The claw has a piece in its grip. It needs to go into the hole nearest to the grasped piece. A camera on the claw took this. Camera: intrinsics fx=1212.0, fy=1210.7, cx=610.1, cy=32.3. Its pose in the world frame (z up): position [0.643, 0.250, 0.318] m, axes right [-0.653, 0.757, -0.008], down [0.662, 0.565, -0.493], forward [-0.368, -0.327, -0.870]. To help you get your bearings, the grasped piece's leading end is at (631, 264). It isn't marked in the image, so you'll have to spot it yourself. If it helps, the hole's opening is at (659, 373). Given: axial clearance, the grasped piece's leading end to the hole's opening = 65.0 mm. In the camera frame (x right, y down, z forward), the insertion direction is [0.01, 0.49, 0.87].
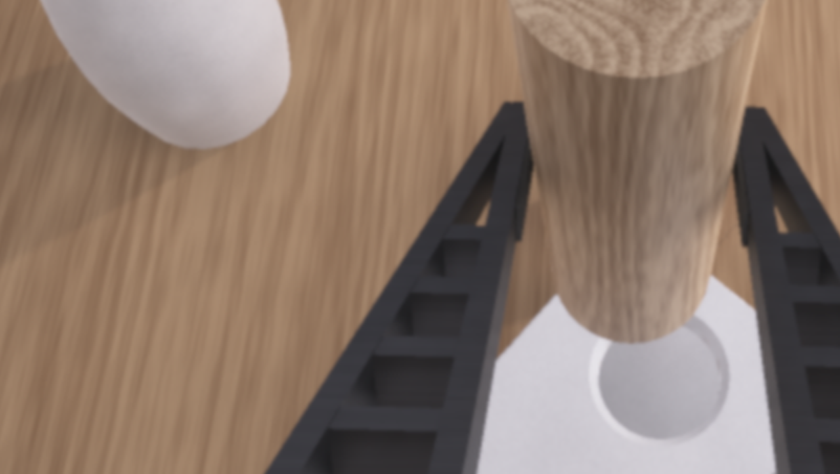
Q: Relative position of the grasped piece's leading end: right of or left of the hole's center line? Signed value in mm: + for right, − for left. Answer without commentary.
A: -6.0

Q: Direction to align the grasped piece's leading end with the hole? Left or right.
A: right

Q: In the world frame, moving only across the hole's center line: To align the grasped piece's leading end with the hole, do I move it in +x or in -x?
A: -x

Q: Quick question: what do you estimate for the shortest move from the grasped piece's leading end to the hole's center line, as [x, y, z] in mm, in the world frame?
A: [-3.7, 4.7, 0.0]

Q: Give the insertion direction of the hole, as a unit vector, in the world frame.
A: [0.00, 0.00, -1.00]

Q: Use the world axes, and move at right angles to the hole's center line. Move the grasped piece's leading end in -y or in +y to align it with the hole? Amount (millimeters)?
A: +y, 4.7 mm

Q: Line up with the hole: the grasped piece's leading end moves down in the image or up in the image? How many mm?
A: down, 0.2 mm

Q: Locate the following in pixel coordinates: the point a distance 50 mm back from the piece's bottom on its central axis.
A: (633, 124)

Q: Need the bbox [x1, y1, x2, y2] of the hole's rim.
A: [597, 312, 721, 437]

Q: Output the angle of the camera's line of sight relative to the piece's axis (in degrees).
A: 18°

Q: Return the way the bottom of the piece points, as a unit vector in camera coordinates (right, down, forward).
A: [0.01, 0.48, 0.87]

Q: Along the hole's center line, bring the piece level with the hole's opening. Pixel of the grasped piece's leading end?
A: (628, 372)
